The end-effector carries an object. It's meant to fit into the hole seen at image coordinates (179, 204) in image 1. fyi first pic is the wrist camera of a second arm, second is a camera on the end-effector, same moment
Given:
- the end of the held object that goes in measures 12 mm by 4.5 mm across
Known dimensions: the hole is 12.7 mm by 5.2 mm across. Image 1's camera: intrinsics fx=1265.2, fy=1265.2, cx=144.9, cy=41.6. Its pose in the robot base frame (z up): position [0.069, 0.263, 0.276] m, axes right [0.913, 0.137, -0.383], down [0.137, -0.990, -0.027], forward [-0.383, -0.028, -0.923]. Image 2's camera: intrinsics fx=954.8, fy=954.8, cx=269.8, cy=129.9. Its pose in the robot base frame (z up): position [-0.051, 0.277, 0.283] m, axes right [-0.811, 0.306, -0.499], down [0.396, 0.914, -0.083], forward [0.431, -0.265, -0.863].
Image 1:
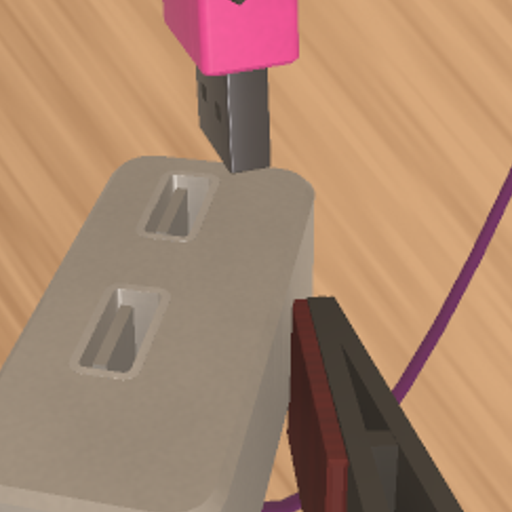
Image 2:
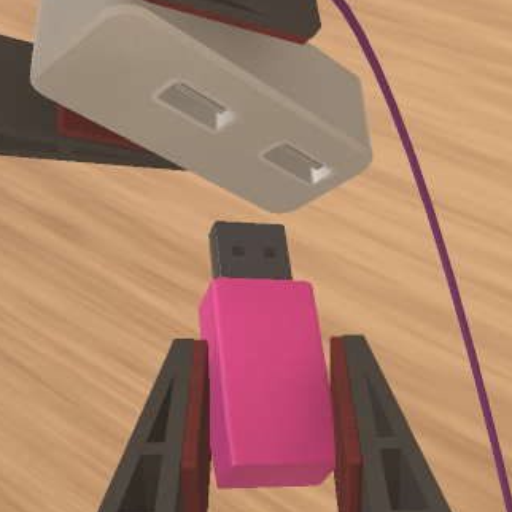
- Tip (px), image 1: [234, 147]
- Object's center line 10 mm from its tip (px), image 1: [229, 60]
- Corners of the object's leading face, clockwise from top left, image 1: [198, 127], [237, 121], [272, 168], [230, 175]
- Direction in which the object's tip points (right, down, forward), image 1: [0.07, 0.93, 0.37]
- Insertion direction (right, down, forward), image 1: [0.04, 0.90, 0.43]
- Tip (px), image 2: [246, 229]
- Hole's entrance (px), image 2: [297, 164]
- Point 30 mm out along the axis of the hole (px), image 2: [313, 323]
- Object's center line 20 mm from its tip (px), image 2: [260, 340]
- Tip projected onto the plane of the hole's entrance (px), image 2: [243, 171]
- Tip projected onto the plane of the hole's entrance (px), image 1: [235, 238]
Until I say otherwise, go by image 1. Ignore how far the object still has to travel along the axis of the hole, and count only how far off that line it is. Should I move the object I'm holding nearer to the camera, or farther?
I should move it farther.
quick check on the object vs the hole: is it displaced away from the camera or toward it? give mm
toward the camera, 7.2 mm
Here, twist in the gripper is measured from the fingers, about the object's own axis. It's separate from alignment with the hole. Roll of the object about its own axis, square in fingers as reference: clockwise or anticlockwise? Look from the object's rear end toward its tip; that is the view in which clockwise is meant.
Clockwise
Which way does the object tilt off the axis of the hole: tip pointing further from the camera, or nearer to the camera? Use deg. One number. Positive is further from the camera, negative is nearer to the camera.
-3
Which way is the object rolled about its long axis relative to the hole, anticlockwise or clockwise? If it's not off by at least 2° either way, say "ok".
Anticlockwise
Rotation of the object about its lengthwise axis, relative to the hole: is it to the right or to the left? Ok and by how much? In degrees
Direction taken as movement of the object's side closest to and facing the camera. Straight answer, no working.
29° right
